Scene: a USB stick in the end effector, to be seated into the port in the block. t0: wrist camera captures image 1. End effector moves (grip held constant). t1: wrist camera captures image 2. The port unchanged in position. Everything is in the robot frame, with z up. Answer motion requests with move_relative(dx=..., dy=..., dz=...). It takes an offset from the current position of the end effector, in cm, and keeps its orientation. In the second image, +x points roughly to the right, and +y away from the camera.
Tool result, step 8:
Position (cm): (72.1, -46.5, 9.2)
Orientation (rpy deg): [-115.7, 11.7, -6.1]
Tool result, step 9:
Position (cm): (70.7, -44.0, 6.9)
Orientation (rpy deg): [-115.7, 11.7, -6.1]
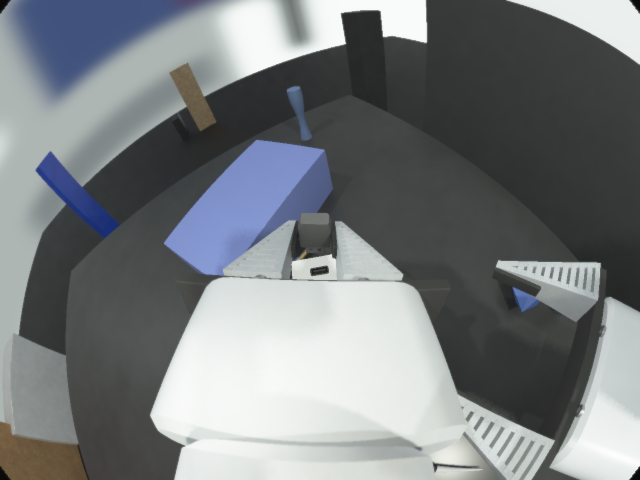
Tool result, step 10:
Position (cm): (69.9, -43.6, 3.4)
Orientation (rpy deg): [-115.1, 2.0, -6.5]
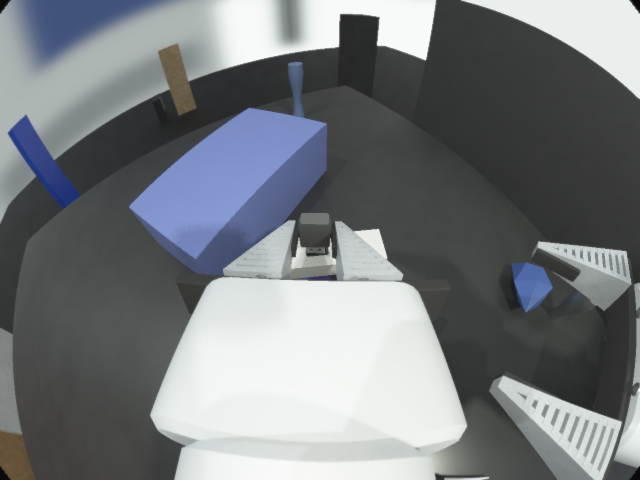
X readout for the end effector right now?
69.9 cm
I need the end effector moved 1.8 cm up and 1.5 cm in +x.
move_relative(dx=1.5, dy=0.0, dz=1.8)
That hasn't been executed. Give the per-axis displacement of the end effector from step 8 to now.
(-2.2, 2.9, -5.8)
